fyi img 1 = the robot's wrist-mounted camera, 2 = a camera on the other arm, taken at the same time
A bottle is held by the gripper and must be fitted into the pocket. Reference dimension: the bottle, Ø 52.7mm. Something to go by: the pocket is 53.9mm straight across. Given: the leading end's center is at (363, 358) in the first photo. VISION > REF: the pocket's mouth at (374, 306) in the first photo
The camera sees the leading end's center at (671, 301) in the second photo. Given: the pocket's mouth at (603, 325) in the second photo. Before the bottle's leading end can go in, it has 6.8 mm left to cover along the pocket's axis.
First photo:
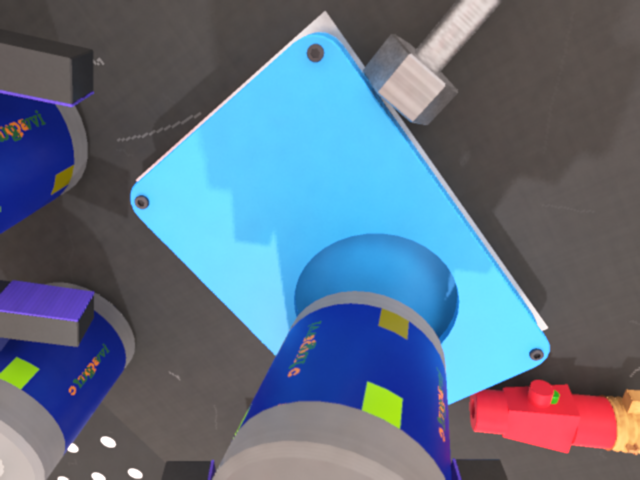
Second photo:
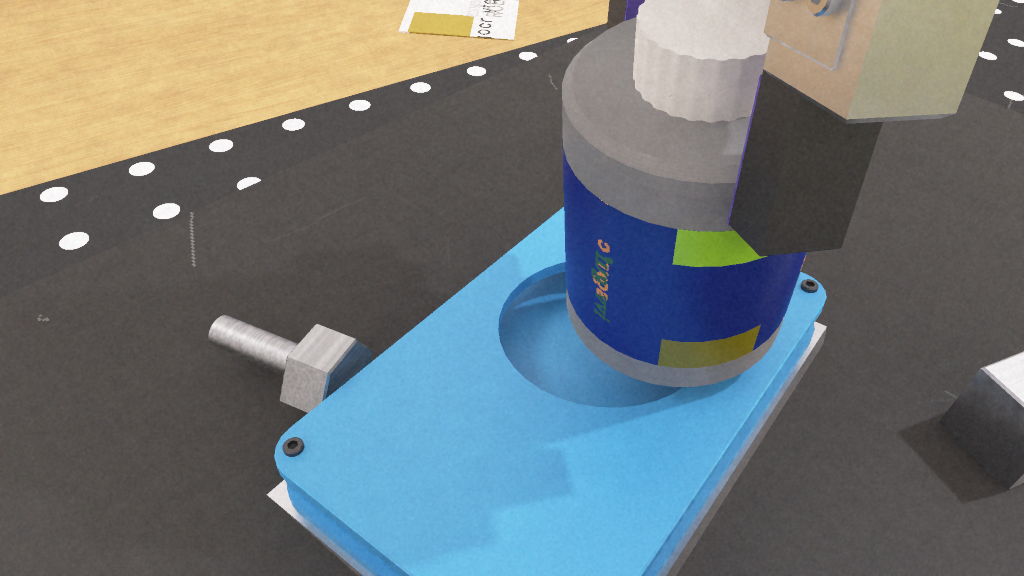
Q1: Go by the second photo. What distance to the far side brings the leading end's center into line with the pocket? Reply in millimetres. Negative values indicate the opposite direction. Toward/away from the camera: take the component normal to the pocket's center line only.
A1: -5
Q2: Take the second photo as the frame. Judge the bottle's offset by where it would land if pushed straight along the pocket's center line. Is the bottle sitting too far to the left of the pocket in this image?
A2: No
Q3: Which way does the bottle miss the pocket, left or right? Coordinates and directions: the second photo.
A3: right
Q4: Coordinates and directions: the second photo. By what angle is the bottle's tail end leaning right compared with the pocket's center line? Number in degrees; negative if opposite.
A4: -1
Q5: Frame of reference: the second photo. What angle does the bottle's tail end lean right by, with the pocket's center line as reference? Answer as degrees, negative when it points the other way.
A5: -1
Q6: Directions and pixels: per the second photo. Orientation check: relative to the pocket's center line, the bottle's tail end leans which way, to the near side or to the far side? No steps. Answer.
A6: Near side
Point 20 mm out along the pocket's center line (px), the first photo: (375, 346)
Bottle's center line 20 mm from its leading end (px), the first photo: (354, 399)
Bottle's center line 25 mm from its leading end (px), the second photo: (682, 232)
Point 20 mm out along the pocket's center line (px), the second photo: (608, 264)
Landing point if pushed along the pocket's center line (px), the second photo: (668, 321)
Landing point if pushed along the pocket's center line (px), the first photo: (363, 345)
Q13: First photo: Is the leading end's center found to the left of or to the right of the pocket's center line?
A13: Left
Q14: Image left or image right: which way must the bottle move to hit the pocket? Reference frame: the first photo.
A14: Image right
